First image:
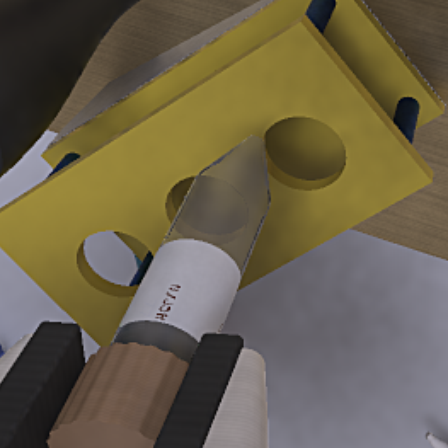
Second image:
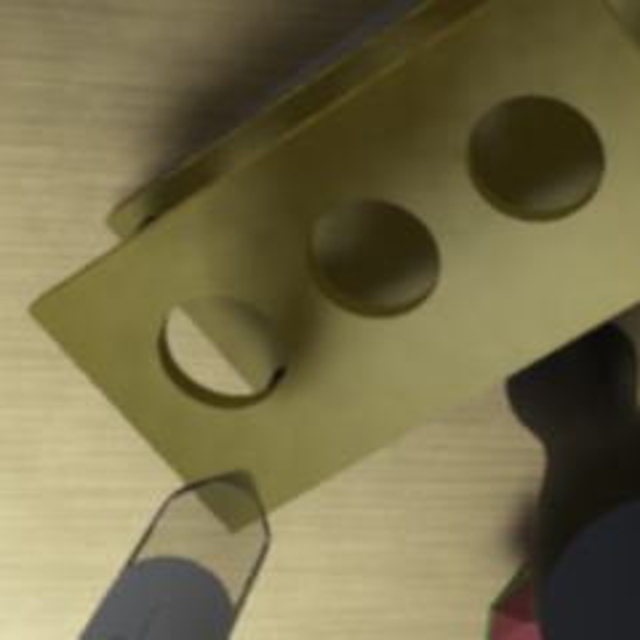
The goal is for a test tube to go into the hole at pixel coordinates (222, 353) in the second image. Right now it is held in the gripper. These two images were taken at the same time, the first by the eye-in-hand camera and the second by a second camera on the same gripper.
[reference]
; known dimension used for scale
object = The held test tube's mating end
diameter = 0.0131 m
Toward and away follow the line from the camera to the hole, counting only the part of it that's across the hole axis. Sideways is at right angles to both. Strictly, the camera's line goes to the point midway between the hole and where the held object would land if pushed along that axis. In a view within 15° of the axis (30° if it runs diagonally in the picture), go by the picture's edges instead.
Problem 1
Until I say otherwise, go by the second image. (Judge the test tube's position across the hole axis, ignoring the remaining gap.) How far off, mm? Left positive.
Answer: -9 mm
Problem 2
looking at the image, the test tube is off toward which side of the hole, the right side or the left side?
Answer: the right side
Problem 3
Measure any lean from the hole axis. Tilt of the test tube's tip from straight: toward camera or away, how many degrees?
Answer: Away, 10°
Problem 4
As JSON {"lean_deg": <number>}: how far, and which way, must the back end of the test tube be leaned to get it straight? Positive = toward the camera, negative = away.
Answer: {"lean_deg": -10}
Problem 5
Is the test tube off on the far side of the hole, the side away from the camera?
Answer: Yes
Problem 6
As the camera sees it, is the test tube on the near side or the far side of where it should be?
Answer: the far side
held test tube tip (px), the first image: (255, 142)
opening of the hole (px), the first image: (303, 154)
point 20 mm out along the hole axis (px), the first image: (274, 224)
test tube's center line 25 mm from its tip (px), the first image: (201, 261)
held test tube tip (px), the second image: (241, 480)
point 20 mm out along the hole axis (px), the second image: (163, 455)
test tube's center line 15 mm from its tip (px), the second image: (203, 551)
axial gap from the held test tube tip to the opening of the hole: 11 mm
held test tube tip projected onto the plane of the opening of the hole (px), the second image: (268, 422)
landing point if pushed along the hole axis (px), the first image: (272, 107)
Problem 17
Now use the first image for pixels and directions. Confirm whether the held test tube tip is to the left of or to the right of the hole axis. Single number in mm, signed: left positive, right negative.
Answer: 9
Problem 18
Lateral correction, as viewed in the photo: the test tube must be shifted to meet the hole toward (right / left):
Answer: Right
